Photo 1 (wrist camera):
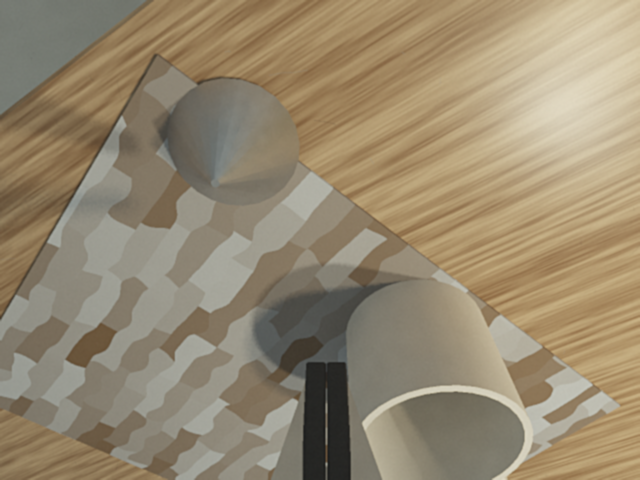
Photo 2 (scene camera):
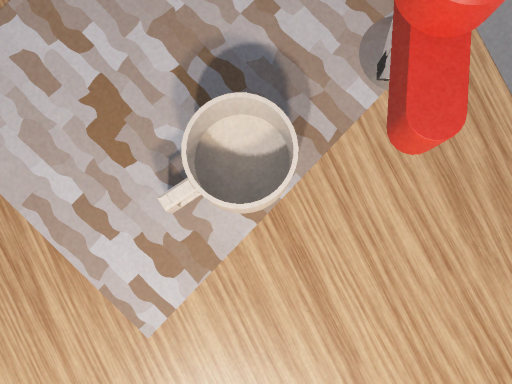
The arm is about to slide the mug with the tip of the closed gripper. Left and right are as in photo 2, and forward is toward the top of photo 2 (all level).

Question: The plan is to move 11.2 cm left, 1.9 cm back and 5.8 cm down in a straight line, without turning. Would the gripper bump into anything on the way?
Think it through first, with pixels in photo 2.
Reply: Path of the gripper's tip: [383, 72] to [221, 115]
Height above the table: 11.8 cm to 6.0 cm
After 9.0 cm, a finger hits the mug at [270, 104].
Answer: Yes.
